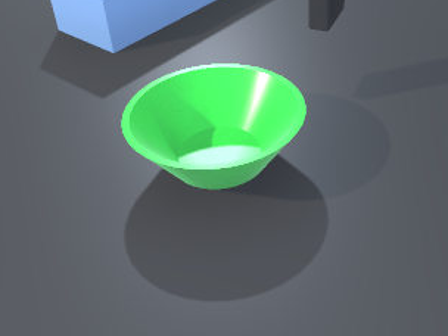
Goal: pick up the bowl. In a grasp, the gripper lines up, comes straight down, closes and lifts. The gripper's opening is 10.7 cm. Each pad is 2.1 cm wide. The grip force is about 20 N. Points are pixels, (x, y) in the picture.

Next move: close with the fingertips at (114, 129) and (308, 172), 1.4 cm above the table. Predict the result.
It's held firmly, and lifts cleanly.
